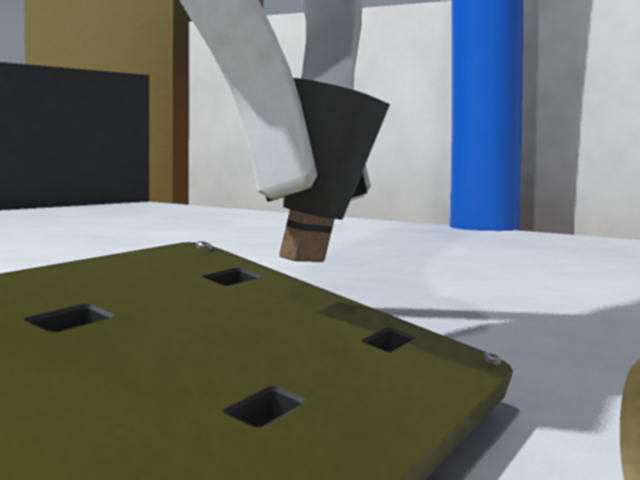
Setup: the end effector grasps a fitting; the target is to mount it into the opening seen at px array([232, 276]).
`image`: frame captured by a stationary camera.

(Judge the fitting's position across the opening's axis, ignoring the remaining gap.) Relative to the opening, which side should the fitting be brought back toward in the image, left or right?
Left

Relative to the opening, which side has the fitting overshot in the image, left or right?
Right

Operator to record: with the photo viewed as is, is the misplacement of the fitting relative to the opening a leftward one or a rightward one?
Rightward

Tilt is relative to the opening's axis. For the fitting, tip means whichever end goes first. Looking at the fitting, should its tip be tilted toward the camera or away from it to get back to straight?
away

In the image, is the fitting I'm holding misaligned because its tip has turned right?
Yes

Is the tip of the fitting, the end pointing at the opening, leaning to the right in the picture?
Yes

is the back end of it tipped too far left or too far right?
left

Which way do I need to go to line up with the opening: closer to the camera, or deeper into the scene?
Deeper into the scene.

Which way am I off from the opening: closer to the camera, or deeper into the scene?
Closer to the camera.
